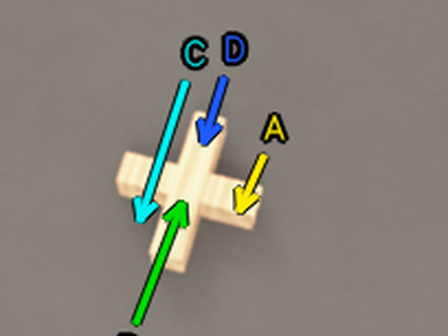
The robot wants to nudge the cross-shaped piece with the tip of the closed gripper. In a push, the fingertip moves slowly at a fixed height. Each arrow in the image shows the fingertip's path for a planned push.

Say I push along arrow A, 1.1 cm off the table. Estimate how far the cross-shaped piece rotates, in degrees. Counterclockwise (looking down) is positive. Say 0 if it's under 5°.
-22
